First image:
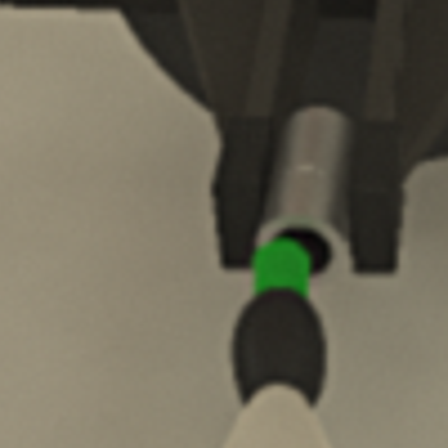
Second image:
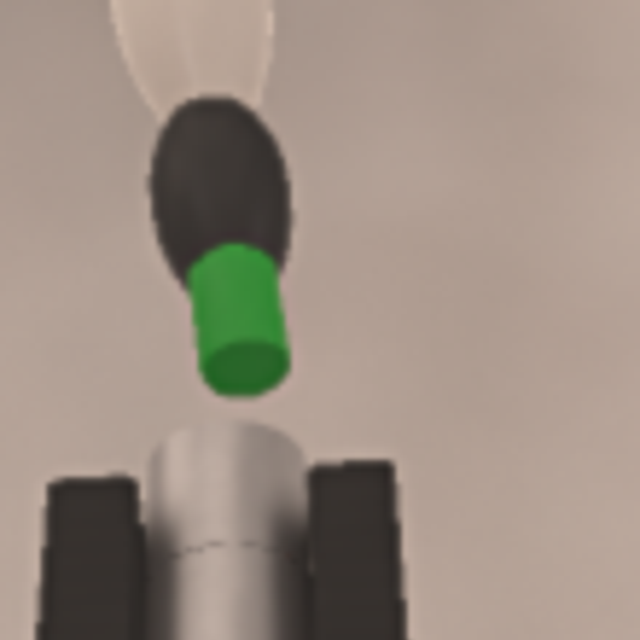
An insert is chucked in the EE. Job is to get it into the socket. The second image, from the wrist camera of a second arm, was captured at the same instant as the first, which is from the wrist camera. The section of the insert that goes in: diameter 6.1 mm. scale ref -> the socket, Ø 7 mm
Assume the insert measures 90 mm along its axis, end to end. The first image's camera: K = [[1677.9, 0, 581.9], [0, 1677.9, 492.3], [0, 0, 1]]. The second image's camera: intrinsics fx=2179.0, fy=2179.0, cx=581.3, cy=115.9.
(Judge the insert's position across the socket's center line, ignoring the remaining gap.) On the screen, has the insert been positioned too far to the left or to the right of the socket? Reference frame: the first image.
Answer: It has been positioned too far to the left.
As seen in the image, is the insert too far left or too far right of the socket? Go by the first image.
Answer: Too far left
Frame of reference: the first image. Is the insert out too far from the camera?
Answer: No
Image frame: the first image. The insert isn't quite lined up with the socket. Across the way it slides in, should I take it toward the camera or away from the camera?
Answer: away
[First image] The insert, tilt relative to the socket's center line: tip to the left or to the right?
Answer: Left
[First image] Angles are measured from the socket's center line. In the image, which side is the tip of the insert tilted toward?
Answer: Left
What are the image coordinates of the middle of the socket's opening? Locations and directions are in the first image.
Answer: [301, 251]
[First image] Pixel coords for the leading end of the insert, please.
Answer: [281, 260]
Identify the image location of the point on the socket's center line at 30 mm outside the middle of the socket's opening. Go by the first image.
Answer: [270, 418]
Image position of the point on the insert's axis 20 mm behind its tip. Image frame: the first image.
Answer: [279, 374]
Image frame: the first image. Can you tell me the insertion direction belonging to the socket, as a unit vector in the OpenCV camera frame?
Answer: [-0.02, -0.68, 0.73]
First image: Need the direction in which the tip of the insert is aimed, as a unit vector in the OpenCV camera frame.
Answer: [-0.12, -0.70, 0.71]
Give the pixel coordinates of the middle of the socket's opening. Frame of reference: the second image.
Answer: [227, 471]
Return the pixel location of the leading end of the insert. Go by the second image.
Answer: [246, 369]
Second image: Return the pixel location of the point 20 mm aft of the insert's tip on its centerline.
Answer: [216, 169]
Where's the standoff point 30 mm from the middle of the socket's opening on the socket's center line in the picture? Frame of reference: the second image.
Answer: [226, 157]
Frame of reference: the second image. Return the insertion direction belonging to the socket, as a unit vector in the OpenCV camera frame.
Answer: [0.12, 0.67, -0.73]
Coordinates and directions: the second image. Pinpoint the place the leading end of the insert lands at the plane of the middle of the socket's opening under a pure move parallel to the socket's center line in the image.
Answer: [247, 441]
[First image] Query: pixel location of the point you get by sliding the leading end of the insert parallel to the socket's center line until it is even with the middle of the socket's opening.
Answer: [287, 230]
